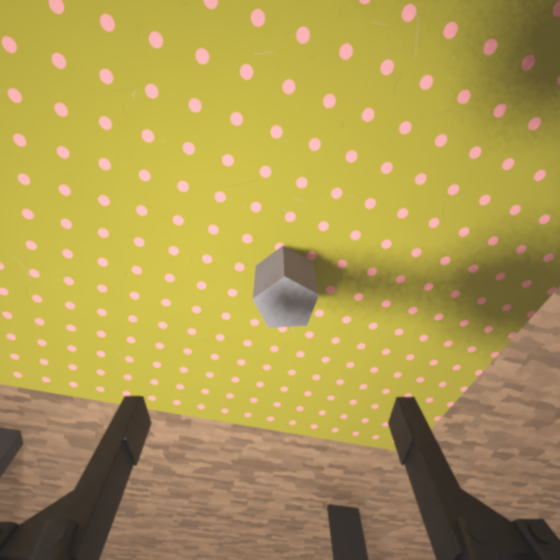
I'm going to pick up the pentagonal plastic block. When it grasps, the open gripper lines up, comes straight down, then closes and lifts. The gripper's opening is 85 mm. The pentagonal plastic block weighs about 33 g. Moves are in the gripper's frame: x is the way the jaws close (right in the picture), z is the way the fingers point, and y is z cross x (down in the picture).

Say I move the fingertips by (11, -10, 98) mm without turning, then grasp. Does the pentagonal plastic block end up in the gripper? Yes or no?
No

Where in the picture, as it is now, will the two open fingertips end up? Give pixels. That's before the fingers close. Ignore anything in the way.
(218, 251) and (363, 253)

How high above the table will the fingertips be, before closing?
21 mm

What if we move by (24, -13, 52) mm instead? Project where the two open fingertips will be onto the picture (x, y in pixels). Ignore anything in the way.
(231, 294) and (413, 296)

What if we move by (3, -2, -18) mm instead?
(136, 458) and (420, 457)

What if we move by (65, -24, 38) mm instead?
(326, 292) and (530, 294)
